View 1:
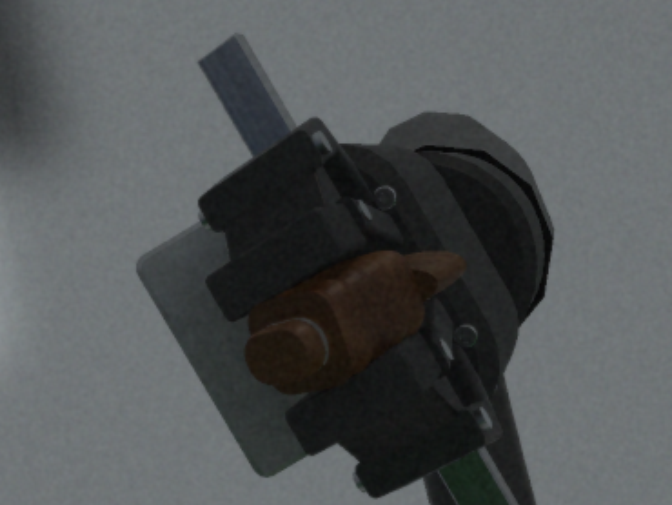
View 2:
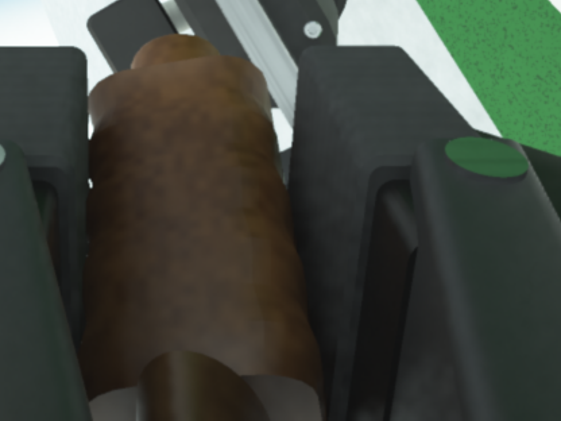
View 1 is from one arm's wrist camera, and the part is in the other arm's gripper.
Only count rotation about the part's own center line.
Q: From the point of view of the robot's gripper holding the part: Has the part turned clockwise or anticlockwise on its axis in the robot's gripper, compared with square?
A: Anticlockwise
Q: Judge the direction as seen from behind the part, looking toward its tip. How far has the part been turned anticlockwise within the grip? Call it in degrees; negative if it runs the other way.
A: 13.4
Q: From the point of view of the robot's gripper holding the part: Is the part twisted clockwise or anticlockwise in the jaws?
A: Anticlockwise
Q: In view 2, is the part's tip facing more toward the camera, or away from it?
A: Away
